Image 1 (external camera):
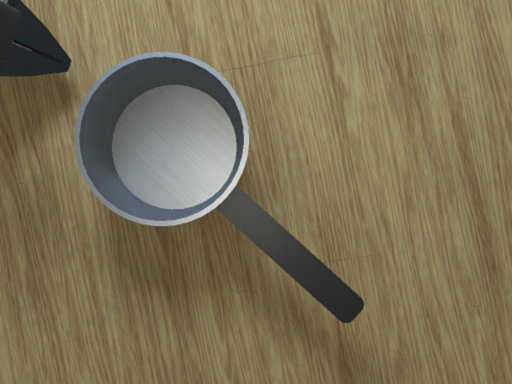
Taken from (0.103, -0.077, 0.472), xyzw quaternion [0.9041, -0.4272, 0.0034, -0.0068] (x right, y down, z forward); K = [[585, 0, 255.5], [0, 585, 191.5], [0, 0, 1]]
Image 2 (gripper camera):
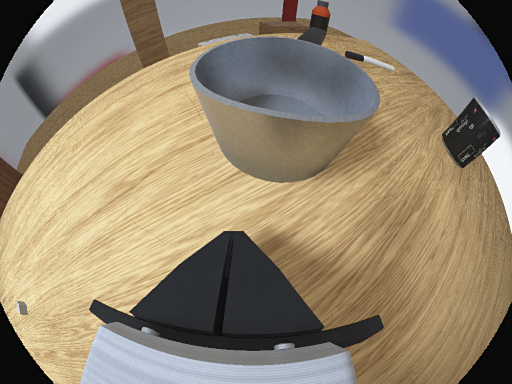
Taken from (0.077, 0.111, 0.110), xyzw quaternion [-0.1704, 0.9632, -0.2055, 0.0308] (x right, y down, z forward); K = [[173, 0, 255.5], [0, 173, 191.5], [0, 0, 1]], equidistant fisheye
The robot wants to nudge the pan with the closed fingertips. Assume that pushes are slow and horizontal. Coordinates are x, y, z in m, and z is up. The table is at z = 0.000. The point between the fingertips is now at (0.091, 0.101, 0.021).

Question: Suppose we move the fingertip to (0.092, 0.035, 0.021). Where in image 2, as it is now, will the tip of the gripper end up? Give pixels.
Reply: (271, 142)

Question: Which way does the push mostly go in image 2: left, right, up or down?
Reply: up

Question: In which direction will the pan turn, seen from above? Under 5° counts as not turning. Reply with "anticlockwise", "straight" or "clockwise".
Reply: straight
